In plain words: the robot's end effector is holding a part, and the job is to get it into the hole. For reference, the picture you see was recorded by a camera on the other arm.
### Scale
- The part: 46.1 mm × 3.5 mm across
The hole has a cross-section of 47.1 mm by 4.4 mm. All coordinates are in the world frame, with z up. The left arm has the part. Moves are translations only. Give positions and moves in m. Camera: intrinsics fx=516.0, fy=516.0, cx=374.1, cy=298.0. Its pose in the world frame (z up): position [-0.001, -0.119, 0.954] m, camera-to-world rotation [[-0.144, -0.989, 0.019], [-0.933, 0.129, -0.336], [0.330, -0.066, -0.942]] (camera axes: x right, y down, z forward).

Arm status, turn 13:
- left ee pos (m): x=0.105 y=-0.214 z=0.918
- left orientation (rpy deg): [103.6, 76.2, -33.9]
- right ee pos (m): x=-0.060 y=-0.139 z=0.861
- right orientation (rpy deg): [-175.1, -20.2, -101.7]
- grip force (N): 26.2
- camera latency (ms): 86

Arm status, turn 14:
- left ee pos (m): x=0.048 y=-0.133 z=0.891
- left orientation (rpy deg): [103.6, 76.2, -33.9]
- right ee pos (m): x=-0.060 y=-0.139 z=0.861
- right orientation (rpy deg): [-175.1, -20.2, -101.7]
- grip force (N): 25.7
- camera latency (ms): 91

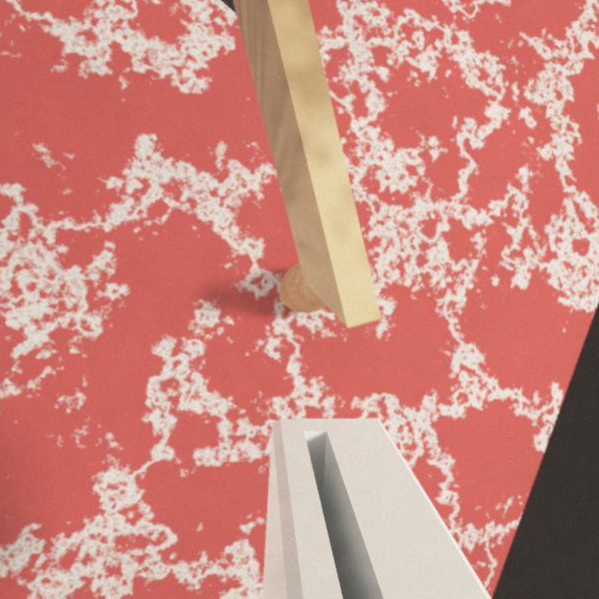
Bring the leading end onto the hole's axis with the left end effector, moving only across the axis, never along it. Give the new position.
x=0.048 y=-0.135 z=0.891

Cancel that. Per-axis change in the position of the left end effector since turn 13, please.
x=-0.057 y=0.081 z=-0.027
